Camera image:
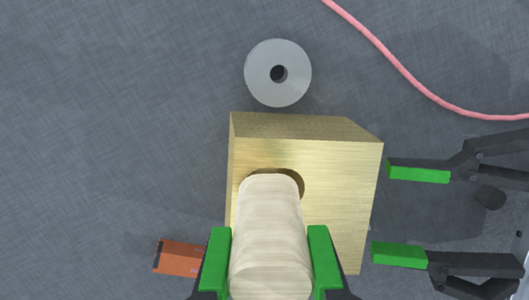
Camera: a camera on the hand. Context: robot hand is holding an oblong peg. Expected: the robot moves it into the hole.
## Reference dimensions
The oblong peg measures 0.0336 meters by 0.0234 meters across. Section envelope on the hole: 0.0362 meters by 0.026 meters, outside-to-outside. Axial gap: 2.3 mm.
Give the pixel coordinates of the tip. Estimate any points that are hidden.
(268, 191)
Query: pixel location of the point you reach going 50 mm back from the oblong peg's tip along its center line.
(269, 247)
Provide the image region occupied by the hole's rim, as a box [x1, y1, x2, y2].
[242, 167, 304, 209]
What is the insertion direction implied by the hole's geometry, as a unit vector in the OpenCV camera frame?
[-0.13, -0.32, 0.94]
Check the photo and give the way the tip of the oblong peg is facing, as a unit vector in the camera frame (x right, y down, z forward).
[0.00, -0.39, 0.92]
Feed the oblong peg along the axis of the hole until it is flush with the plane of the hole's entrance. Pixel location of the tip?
(267, 189)
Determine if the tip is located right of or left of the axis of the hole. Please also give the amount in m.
left, 0.0033 m
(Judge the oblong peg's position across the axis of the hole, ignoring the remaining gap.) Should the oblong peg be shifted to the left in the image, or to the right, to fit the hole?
It should be shifted to the right.
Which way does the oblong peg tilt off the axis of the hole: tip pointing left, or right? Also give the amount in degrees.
right, 8 deg
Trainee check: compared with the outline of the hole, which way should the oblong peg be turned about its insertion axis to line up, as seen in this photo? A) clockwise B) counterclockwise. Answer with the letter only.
A
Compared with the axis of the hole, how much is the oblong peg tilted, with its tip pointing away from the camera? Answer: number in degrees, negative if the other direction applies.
-2
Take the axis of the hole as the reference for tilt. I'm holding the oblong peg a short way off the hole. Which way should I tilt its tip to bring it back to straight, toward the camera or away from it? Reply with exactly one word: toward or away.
away
